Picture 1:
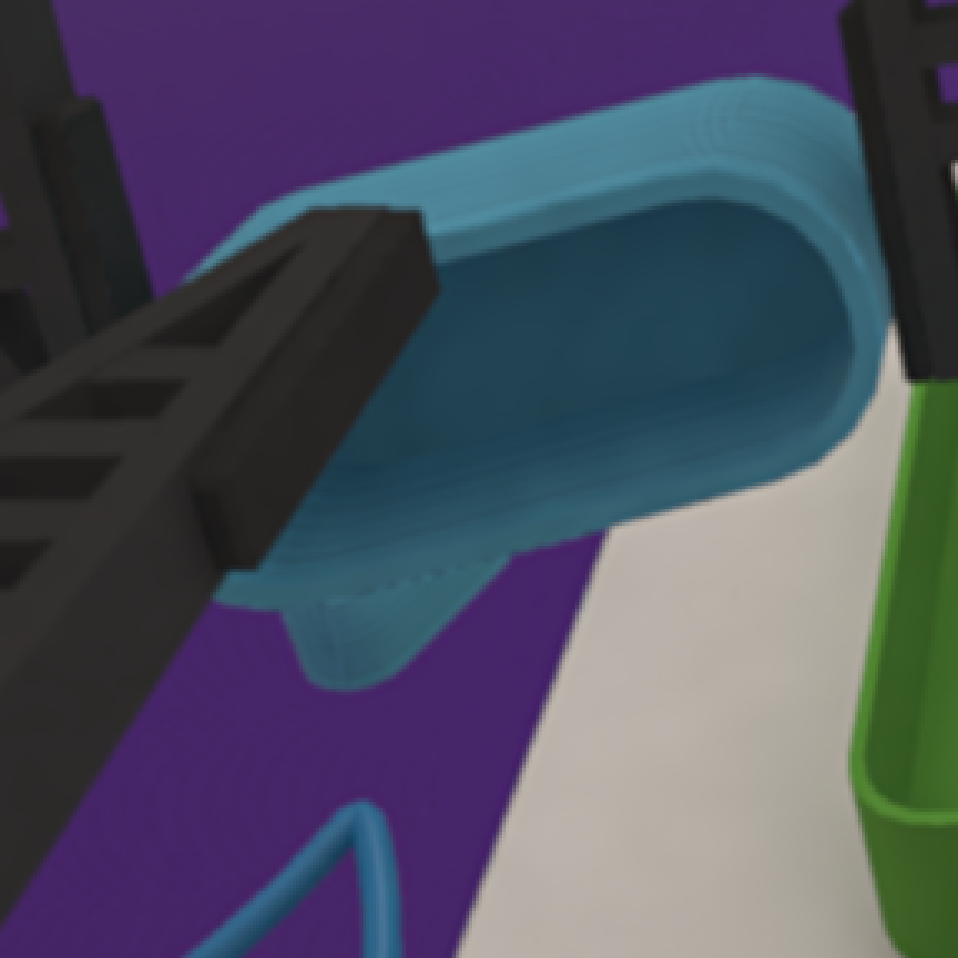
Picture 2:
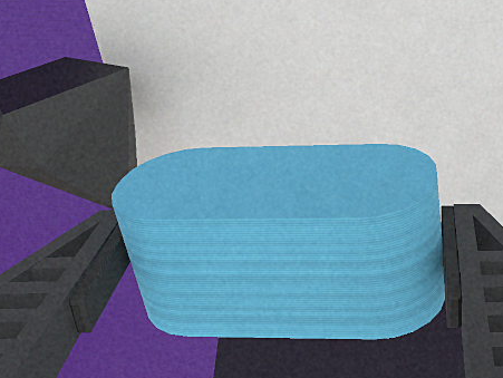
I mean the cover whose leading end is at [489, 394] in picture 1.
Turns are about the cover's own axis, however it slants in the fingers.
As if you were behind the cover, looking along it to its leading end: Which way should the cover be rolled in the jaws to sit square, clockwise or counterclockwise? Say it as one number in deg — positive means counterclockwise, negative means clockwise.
7

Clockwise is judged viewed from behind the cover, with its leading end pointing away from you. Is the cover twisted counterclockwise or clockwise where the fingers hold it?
clockwise
